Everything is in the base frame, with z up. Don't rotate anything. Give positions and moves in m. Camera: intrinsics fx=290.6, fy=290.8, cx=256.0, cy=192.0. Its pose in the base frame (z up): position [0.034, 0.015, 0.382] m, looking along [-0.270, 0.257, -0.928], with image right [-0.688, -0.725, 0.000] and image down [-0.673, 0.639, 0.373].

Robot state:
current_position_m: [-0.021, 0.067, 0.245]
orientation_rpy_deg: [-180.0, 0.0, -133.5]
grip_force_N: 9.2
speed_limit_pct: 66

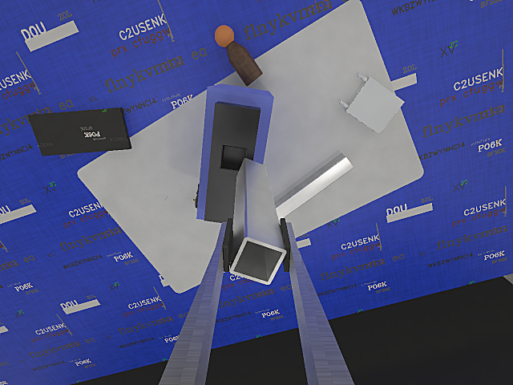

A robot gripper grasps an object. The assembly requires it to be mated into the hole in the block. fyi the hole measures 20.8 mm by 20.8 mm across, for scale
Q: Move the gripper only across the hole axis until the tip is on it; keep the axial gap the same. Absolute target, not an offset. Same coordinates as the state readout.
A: [-0.003, 0.072, 0.245]
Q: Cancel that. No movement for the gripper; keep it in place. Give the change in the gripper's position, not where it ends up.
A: [0.000, 0.000, 0.000]
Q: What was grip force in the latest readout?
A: 9.2 N
